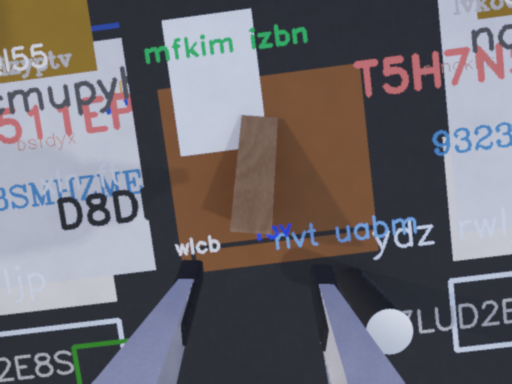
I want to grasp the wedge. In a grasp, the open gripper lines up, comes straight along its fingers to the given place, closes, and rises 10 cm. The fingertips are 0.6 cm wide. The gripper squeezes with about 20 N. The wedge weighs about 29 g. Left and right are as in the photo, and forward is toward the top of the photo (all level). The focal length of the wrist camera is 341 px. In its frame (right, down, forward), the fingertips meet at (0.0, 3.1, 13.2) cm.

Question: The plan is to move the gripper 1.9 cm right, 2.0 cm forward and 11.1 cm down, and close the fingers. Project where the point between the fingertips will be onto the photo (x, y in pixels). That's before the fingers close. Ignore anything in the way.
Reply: (285, 196)

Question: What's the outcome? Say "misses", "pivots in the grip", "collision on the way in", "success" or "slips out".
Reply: collision on the way in
